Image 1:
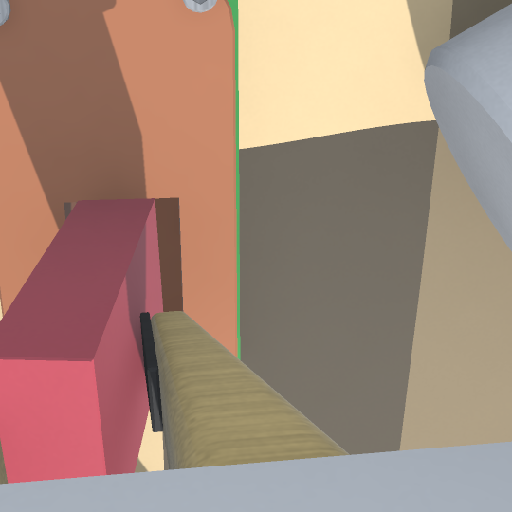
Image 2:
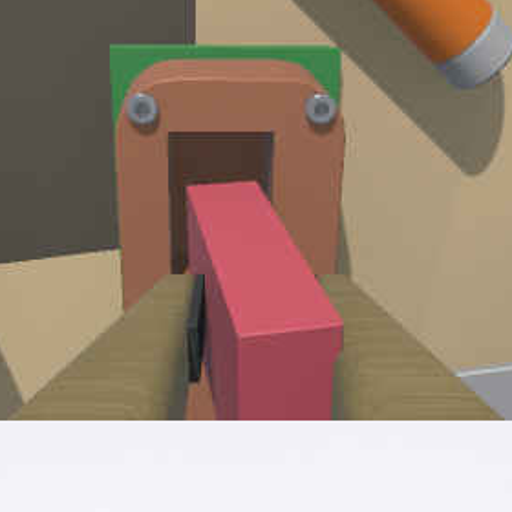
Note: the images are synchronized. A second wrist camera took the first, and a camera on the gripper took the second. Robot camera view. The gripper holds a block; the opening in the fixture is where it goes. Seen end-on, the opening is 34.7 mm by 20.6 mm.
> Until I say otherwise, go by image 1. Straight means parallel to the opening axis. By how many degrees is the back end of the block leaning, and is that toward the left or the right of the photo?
7°, toward the left.
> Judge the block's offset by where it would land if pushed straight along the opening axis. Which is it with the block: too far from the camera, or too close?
Too close to the camera, 5.3 mm.
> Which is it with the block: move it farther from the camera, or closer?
Move it farther from the camera, 5.3 mm.
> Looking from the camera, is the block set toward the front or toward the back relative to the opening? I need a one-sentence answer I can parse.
It is set toward the front.
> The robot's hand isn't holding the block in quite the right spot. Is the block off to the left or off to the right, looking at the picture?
It's off to the left.
